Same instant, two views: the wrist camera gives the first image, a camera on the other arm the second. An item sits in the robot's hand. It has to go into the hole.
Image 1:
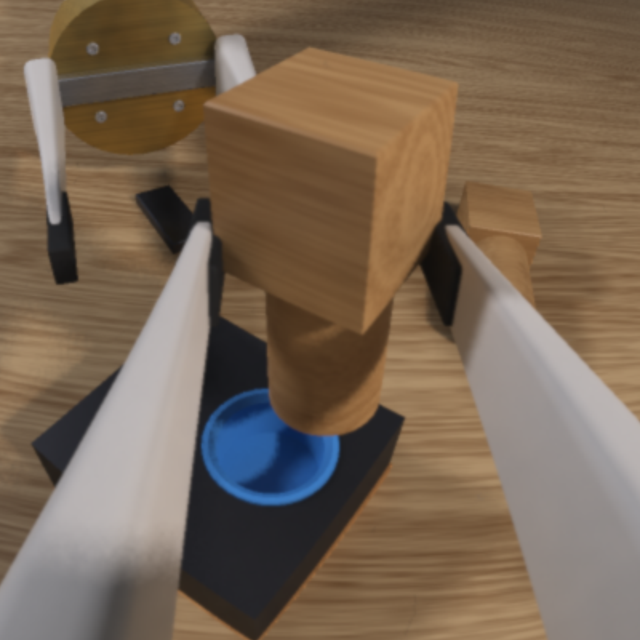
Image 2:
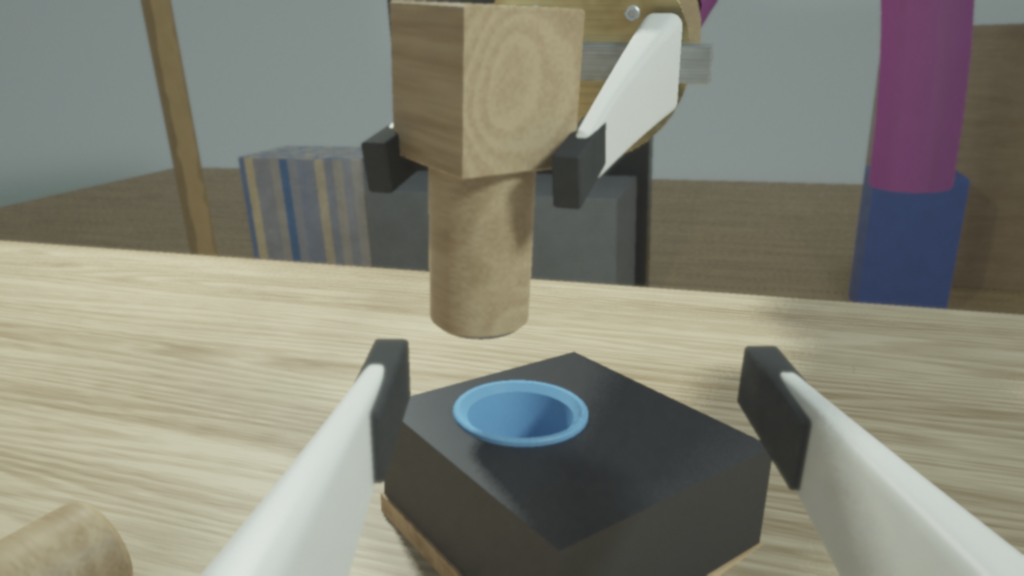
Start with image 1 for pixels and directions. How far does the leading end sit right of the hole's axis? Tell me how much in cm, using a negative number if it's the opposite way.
1.20
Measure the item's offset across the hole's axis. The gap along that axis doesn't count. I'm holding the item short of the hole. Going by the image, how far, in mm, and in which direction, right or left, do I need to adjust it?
12.0 mm, left
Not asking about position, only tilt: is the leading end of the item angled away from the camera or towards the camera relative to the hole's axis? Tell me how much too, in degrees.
5° towards
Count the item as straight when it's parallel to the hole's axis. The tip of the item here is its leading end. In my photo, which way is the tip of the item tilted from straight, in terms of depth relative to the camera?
Toward the camera
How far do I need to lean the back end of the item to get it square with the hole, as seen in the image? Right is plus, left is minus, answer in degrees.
3°
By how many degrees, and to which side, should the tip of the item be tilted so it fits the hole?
3° to the left
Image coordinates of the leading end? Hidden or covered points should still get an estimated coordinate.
(324, 396)
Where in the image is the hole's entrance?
(270, 442)
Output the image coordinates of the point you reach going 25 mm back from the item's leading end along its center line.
(328, 320)
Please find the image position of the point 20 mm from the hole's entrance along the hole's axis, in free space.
(272, 401)
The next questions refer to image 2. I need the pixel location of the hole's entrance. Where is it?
(520, 407)
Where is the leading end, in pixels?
(479, 320)
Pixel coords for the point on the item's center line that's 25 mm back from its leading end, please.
(481, 228)
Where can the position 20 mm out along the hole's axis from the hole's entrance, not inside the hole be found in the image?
(522, 336)
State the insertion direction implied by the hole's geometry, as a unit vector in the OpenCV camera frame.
[-0.03, 0.96, 0.29]
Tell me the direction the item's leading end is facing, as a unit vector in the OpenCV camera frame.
[-0.04, 0.93, 0.38]
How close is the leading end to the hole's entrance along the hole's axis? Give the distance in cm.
2.25 cm
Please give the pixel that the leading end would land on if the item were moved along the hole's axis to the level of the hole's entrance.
(478, 400)
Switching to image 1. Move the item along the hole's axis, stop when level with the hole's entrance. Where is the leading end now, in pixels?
(317, 443)
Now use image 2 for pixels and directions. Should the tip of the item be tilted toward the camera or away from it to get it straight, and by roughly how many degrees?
Toward the camera, 5°
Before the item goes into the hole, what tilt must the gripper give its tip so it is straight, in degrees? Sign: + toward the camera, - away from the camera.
+5°
